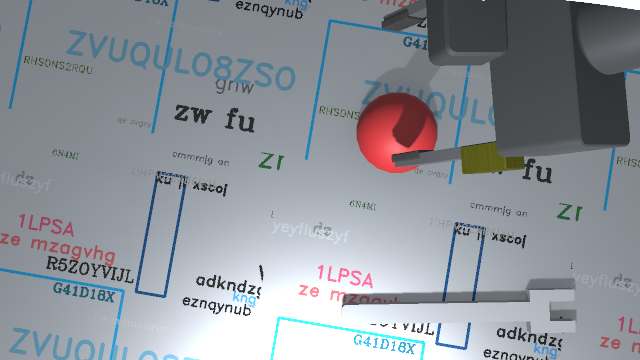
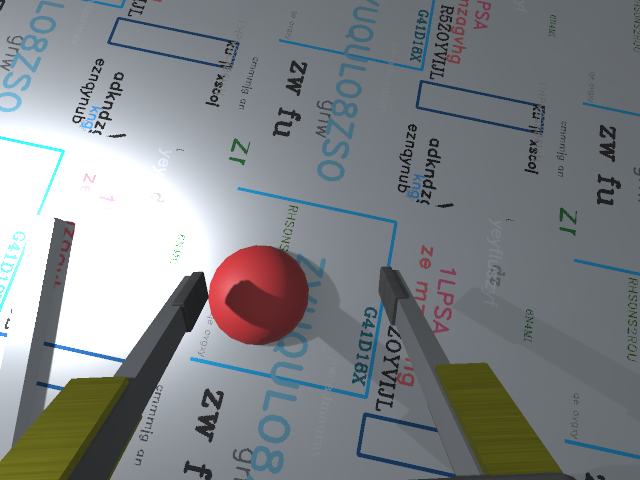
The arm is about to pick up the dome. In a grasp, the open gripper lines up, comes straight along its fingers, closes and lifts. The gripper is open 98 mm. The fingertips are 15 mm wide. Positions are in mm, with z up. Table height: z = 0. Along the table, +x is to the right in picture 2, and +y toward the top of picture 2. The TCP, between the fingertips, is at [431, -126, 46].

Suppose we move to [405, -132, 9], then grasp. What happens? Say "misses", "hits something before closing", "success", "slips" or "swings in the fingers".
success

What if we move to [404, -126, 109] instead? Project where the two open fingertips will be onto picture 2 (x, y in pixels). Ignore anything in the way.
[66, 279] and [344, 271]

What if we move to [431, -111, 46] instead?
[208, 257] and [378, 253]

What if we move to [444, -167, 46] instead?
[225, 360] and [404, 353]

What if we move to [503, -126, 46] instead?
[333, 284] and [501, 279]
